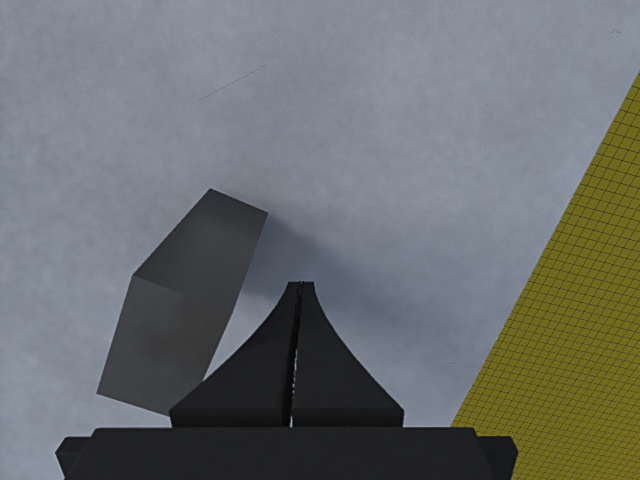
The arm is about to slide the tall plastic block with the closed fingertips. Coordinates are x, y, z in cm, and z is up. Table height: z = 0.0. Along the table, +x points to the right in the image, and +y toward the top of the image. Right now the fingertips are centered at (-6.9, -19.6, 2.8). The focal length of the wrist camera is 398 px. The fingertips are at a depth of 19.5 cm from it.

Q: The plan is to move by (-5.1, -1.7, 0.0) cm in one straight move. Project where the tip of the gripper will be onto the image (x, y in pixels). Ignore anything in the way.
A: (202, 323)

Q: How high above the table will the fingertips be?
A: 2.8 cm

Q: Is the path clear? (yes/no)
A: no

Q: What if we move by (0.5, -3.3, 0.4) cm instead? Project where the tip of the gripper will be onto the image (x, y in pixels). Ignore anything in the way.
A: (312, 354)

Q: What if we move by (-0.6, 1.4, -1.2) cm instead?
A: (291, 258)

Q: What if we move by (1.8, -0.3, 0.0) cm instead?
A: (337, 300)

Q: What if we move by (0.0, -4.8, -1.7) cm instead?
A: (304, 351)

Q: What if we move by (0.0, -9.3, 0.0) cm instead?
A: (304, 432)

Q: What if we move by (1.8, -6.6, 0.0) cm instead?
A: (336, 396)

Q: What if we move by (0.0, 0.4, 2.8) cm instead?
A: (298, 321)
